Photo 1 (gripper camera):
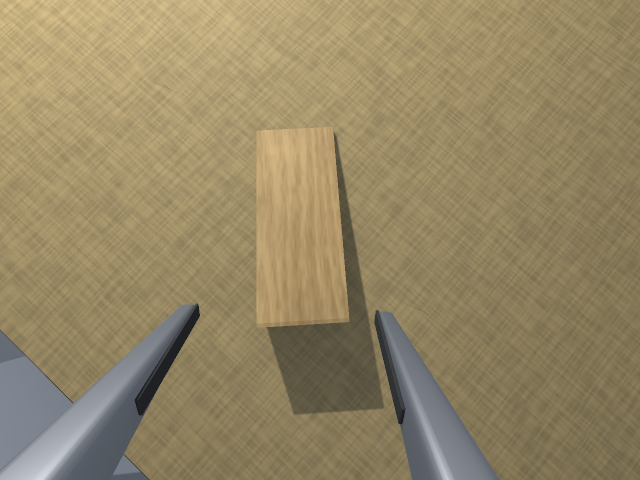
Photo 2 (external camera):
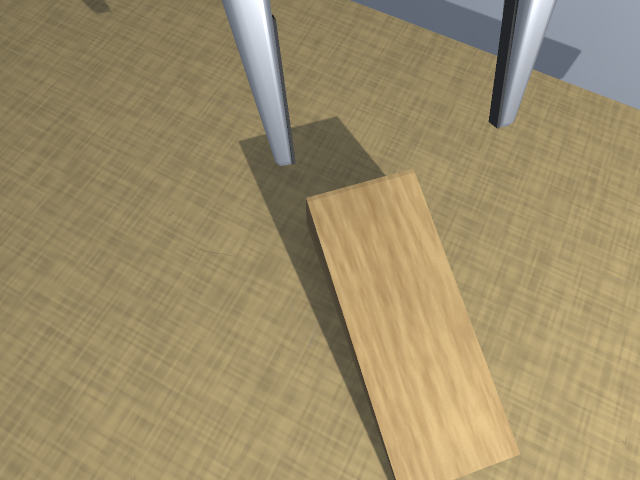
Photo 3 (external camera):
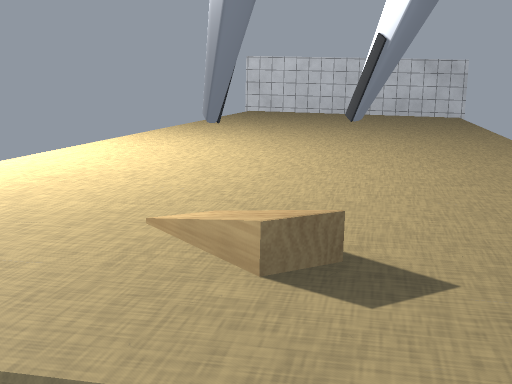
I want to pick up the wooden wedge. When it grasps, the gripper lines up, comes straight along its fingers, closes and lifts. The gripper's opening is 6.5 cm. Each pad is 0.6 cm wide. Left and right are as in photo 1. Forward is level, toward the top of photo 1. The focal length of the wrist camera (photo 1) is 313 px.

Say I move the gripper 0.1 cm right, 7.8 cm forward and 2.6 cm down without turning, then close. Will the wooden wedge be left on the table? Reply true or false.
true

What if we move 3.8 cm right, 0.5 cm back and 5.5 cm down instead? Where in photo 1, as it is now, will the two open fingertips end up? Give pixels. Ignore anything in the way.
(305, 308) and (425, 312)

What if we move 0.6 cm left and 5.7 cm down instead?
(225, 298) and (343, 303)

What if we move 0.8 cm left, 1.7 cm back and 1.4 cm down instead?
(189, 347) and (348, 353)

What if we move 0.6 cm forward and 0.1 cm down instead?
(201, 293) and (373, 299)
